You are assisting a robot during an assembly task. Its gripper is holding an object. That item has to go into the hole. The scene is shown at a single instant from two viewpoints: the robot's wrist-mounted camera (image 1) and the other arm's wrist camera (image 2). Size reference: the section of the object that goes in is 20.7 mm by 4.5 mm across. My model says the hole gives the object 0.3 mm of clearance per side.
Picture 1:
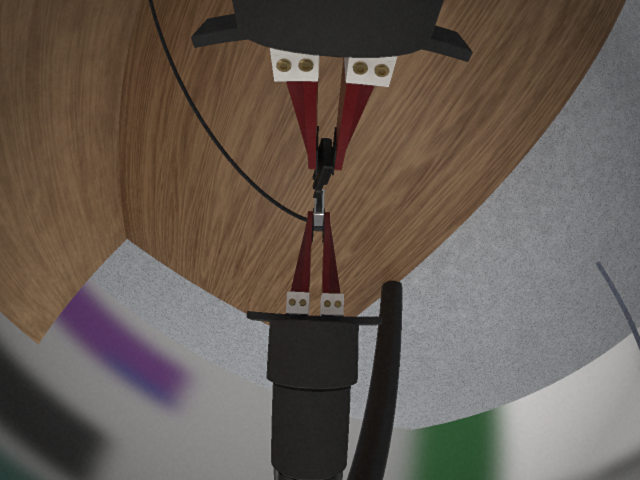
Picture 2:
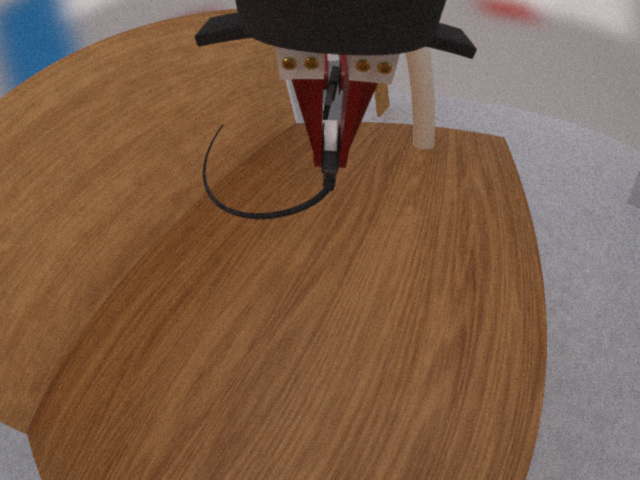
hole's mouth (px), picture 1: (319, 201)
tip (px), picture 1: (315, 187)
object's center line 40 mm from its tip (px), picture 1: (325, 157)
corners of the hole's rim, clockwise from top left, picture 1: (316, 190), (322, 190), (322, 212), (315, 212)
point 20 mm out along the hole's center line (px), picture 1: (320, 189)
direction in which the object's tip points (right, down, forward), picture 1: [-0.18, 0.31, 0.93]
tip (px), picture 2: (325, 112)
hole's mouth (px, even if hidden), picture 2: (330, 130)
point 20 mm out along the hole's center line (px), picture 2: (330, 110)
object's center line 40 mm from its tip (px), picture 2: (334, 80)
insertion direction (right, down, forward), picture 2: [-0.03, 0.97, -0.23]
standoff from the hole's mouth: 19.2 mm
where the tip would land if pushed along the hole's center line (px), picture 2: (325, 132)
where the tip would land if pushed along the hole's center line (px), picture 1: (315, 199)
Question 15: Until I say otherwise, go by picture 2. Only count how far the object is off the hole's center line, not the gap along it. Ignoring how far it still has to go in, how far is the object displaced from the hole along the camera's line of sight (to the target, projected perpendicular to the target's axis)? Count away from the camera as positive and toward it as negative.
+1.8 mm
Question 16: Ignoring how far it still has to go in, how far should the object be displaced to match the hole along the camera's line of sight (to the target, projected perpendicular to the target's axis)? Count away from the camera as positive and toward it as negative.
-1.8 mm
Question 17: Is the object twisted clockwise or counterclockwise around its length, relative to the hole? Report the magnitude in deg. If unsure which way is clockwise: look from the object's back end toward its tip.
counterclockwise, 5 degrees
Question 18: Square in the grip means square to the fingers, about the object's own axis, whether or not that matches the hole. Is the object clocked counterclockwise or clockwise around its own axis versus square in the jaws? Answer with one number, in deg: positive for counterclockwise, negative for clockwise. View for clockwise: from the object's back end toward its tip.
4
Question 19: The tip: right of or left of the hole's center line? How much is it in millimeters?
left, 3.6 mm
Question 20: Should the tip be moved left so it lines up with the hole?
no
